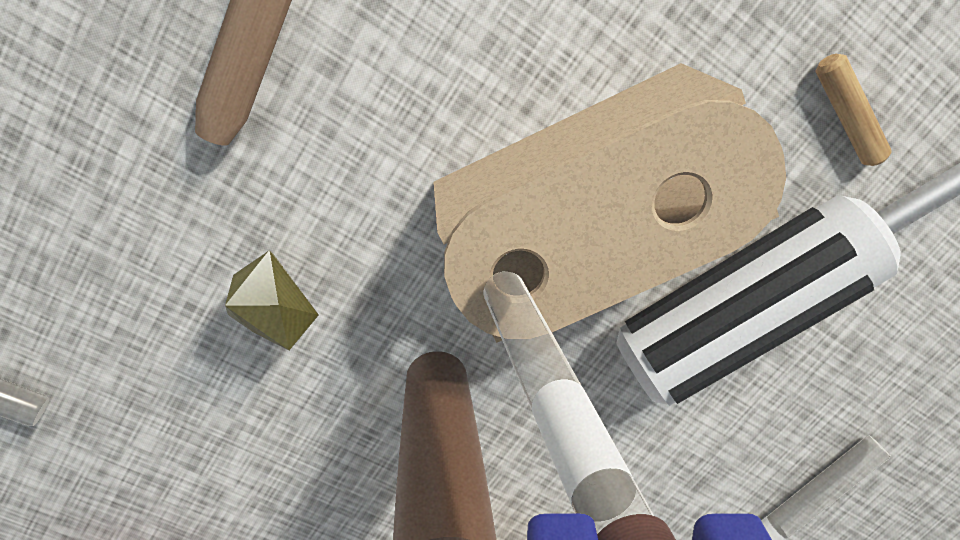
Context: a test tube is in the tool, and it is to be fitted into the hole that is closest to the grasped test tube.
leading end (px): [503, 288]
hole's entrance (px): [519, 276]
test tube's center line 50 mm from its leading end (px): [578, 442]
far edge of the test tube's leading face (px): [507, 304]
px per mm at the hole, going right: 4.9
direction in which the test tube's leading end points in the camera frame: [-0.18, -0.42, 0.89]
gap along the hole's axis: 2.4 mm
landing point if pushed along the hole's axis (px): [501, 283]
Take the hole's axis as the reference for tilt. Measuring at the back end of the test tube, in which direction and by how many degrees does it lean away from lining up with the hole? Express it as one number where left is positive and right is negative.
-5.5°
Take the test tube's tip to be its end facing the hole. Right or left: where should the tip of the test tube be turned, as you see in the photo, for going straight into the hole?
right
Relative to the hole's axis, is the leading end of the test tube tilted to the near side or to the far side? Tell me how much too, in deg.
near side, 1.8°
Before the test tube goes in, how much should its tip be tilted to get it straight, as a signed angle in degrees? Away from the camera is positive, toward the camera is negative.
+1.8°
